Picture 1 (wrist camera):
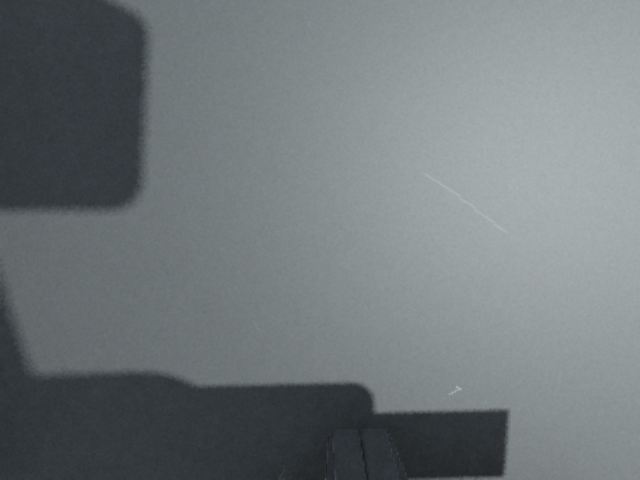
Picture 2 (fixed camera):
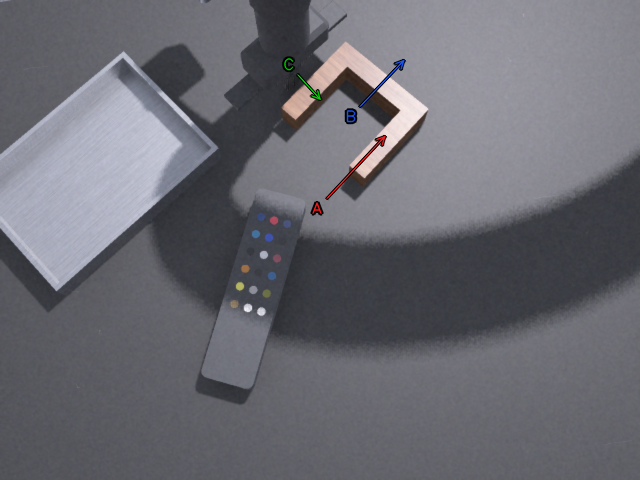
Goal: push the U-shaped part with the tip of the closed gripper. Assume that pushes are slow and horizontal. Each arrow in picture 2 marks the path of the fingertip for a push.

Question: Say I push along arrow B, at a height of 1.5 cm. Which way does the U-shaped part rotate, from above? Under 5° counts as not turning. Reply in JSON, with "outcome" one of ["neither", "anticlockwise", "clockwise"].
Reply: {"outcome": "neither"}
